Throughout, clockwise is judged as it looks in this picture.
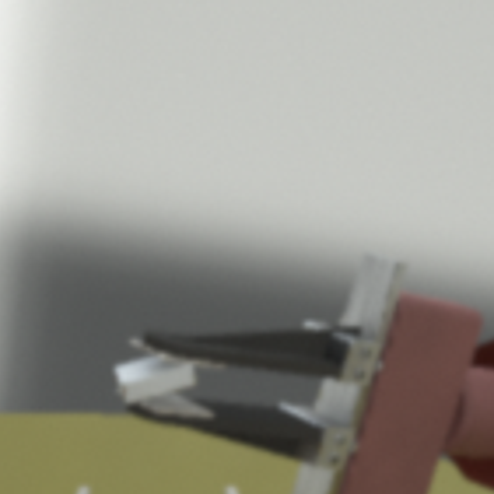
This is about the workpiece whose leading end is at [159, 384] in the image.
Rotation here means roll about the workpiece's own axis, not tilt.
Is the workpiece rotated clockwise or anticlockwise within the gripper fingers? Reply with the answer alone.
anticlockwise
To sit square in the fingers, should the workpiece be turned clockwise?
yes
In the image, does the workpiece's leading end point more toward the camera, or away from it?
toward
